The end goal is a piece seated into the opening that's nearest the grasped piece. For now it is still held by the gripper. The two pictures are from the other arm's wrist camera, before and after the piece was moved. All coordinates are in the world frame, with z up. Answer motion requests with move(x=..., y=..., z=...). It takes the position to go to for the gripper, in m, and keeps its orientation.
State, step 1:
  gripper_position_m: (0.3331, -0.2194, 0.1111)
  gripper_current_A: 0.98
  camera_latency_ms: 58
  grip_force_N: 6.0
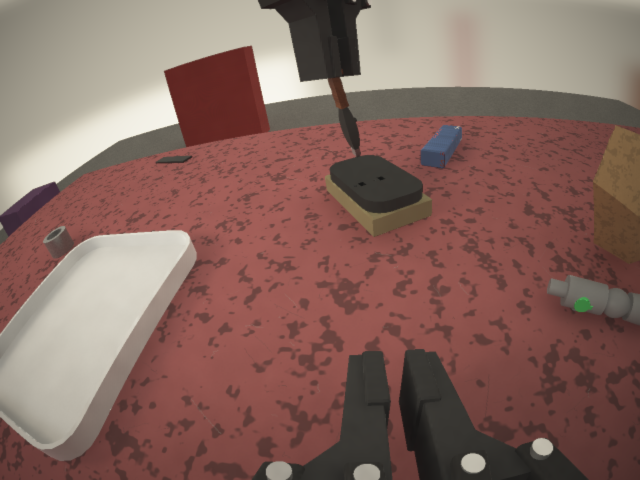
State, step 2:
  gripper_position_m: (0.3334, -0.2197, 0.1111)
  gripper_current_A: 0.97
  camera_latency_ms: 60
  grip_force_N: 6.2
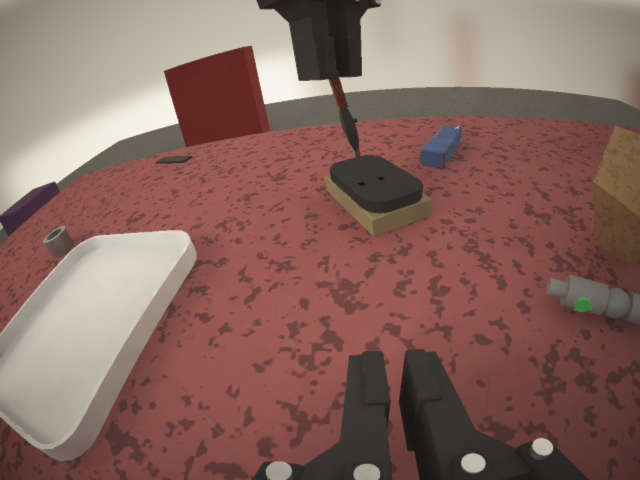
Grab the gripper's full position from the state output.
(0.3334, -0.2197, 0.1111)
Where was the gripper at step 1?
(0.3331, -0.2194, 0.1111)
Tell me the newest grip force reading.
6.2 N
